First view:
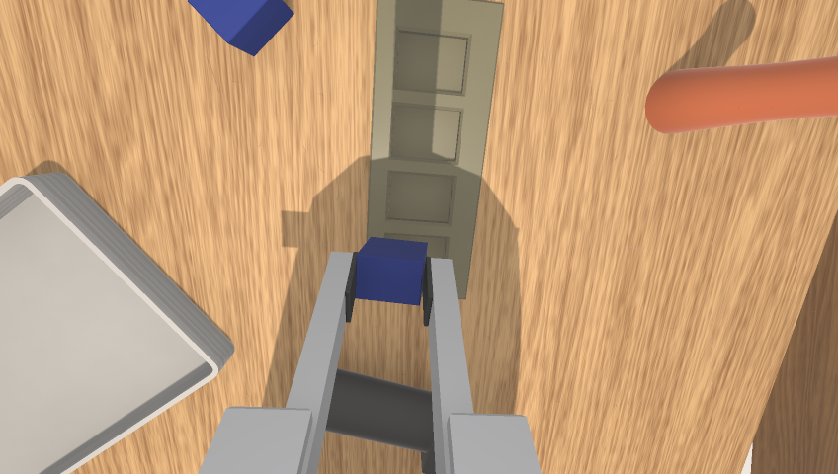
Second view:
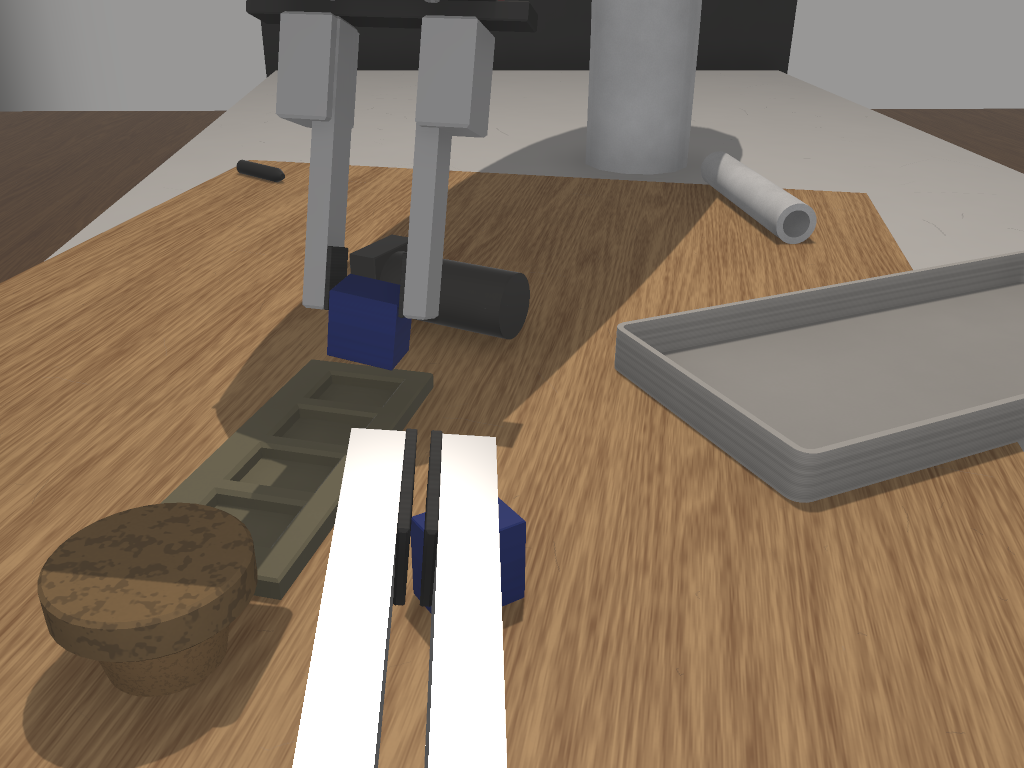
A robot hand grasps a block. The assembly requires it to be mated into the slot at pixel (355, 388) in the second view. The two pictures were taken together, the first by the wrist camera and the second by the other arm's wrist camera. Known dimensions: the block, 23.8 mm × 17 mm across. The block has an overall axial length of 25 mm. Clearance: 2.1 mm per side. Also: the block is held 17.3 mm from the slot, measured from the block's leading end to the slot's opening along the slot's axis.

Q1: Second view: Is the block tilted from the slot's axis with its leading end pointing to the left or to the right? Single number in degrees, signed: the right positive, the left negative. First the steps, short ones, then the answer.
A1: Leading end at (368,353)
20 mm back along its center line: (371,301)
If it were straight, that would be at (365,299)
The difference has a component of 6.8 px to the right
At about 2.97 px/mm, that's 6.8 / 2.97 = 2.3 mm
Its rear end leans asin(2.3 / 20) = 7° that way, so its leading end points to the left
=> -7
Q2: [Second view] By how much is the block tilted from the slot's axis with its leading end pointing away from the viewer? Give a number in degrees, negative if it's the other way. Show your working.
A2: If it were straight, the block would be seen about 66° from end-on
It's seen about 63° from end-on
Its rear end leans 66 - 63 = 3° toward the viewer, so its leading end points away from the viewer
=> 3
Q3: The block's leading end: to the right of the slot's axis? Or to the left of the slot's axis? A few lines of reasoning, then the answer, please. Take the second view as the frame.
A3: Leading end at (368,353), slot at (355,388)
Gap along the axis ≈ 17.3 mm
Pushed straight in, it lands at (371,397)
Its miss has a component of 15.5 px to the right
Scale that way ≈ 2.8 px/mm
Offset = 15.5 / 2.8 = 5.5 mm
=> Right
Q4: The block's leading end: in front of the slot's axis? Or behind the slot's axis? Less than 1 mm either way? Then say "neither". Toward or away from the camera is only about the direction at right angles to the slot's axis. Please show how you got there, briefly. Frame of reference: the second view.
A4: The second view: leading end at (368,353), slot at (355,388)
The first view: leading end at (397,258), slot at (415,258)
Let g be the gap along the axis, d the offset away from the second view's camera, and s the offset to the right in the second view
s ≈ 5.5 mm
In the second view it looks 11.8 mm out along the axis: 0.9 g + 0.44 d = 11.8
In the first view it looks -0.8 mm out along the axis: 0.34 g + 0.92 d + 0.21 s = -0.8
Solving: g = 17.3 mm, d = -8.5 mm
=> In front
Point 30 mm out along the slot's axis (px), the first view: (418,284)
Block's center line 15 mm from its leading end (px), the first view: (392,271)
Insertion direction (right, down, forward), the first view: [-0.06, -0.29, 0.96]
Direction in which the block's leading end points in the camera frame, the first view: [0.07, -0.27, 0.96]
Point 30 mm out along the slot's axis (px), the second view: (349,311)
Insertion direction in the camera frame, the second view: [-0.01, 0.89, 0.45]
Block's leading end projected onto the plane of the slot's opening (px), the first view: (398,246)
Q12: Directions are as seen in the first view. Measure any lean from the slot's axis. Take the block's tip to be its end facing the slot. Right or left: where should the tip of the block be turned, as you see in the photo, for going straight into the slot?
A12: left
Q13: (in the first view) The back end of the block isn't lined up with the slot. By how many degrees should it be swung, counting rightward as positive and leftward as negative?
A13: +7°
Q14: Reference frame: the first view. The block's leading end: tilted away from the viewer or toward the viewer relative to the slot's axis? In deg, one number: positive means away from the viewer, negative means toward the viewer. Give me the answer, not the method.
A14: 1
